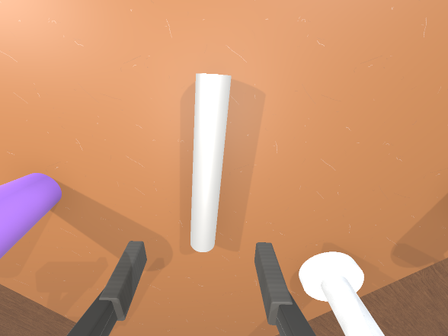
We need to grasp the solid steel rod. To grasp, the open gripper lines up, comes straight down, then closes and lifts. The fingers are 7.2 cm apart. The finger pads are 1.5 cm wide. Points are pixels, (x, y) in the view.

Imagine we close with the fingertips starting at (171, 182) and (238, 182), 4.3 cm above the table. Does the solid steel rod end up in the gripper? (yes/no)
no
